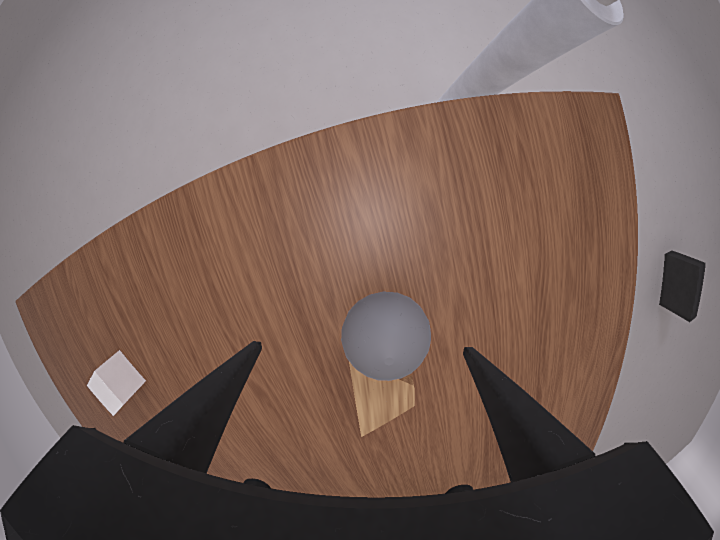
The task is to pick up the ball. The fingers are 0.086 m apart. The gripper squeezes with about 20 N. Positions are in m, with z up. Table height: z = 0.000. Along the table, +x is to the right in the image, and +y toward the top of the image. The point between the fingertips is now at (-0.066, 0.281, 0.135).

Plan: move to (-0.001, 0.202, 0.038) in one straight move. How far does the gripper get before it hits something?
About 0.099 m
